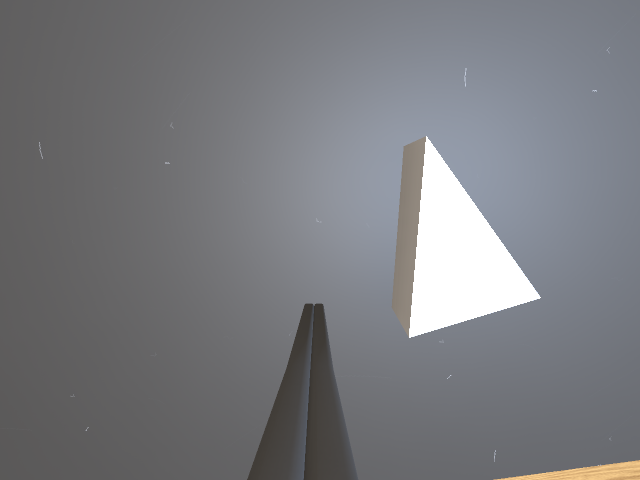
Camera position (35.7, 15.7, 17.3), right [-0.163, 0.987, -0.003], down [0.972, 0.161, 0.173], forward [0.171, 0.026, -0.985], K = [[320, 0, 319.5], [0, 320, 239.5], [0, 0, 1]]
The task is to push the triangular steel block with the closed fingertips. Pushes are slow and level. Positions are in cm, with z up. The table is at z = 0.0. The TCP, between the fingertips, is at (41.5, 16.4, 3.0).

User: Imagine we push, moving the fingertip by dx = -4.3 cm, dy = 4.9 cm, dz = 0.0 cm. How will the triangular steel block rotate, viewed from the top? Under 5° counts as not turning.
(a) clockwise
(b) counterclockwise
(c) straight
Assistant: a

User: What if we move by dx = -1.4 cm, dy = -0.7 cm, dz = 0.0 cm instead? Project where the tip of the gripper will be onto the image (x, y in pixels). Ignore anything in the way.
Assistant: (304, 279)

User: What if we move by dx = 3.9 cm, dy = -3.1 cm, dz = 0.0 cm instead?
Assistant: (239, 373)

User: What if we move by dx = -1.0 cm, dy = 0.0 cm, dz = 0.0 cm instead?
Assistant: (317, 289)

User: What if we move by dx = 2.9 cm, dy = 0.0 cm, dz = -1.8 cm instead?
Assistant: (306, 347)

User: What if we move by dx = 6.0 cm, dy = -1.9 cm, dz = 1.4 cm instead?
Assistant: (252, 436)

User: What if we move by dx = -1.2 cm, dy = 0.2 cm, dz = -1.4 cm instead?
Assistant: (321, 276)
